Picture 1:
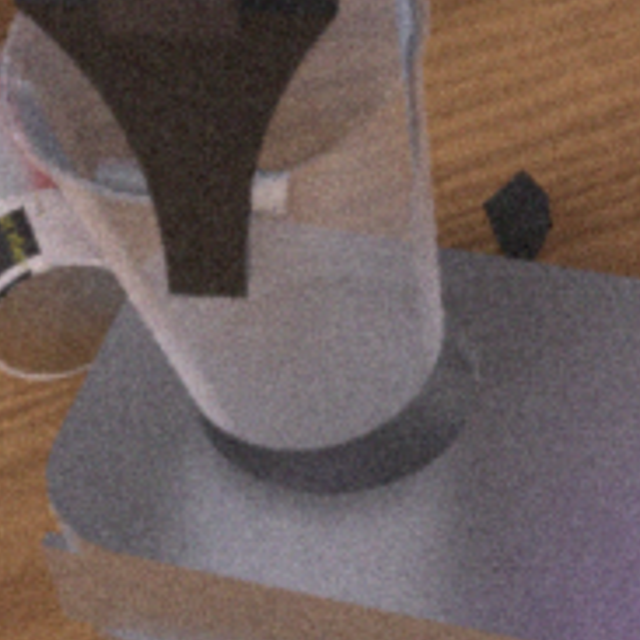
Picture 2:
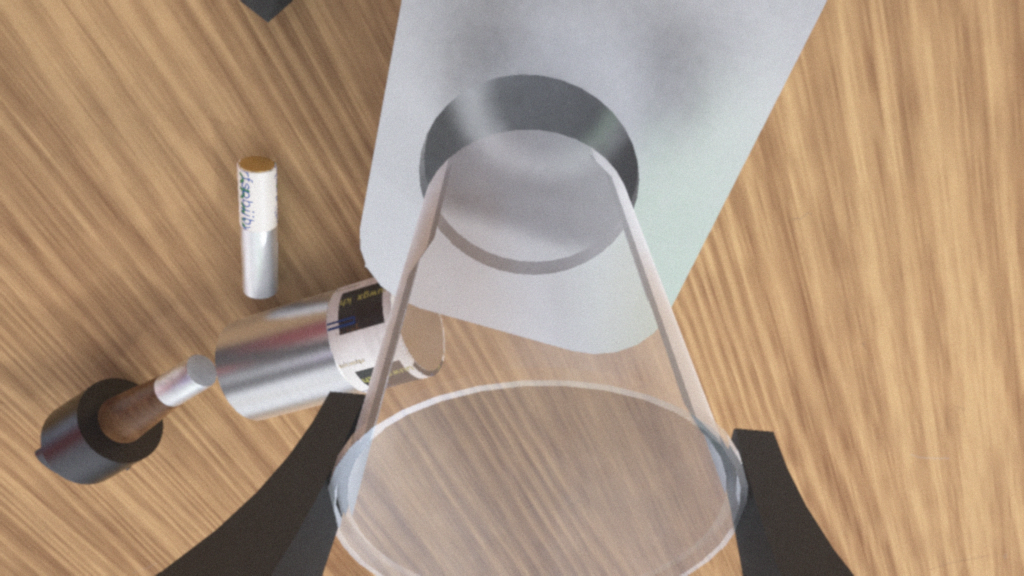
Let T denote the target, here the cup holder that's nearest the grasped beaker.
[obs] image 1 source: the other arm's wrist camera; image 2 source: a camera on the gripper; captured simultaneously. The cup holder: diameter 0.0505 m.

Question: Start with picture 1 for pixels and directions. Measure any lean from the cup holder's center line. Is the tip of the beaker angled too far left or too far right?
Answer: Too far right

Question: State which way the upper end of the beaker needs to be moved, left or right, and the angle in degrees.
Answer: Right, 7.3 degrees

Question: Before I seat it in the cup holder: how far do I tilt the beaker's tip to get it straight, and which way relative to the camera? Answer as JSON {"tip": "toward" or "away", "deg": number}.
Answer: {"tip": "toward", "deg": 5.5}

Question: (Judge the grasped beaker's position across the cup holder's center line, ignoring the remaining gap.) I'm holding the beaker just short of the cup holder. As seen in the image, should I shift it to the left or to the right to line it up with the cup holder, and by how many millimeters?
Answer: To the right, 3.5 mm

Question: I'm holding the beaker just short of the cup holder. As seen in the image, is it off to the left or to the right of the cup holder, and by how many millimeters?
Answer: To the left, 3.5 mm
